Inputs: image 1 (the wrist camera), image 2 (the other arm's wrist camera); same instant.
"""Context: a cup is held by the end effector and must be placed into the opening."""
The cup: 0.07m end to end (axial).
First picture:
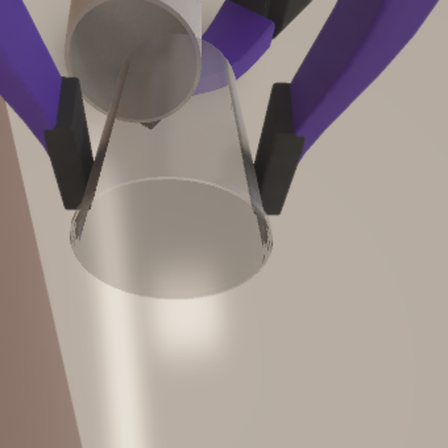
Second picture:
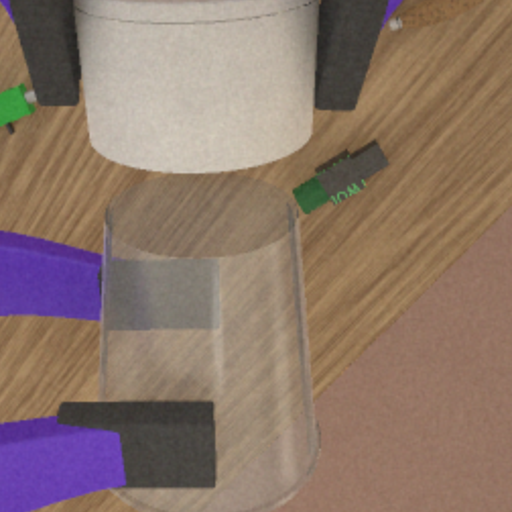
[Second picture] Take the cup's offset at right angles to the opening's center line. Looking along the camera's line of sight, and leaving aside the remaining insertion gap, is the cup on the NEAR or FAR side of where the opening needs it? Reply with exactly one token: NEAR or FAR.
NEAR
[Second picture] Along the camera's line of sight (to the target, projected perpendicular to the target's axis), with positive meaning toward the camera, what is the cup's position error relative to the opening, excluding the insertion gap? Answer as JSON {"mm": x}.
{"mm": 17.0}
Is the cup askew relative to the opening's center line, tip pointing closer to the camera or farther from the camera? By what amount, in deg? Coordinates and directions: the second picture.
0°
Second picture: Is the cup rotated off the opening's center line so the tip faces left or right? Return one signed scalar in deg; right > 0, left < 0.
1
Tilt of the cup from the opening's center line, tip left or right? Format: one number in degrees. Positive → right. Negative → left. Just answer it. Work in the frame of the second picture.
1
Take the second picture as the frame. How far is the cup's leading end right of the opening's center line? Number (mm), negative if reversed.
-0.5
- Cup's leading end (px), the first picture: (176, 93)
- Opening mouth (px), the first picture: (133, 66)
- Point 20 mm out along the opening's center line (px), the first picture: (130, 105)
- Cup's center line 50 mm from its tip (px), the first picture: (172, 199)
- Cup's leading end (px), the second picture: (201, 210)
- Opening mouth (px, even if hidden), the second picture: (200, 129)
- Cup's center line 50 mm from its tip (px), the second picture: (204, 381)
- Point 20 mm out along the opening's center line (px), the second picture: (203, 207)
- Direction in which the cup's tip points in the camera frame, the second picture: [-0.02, -0.80, -0.60]
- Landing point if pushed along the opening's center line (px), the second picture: (199, 156)
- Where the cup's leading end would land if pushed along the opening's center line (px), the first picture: (177, 68)
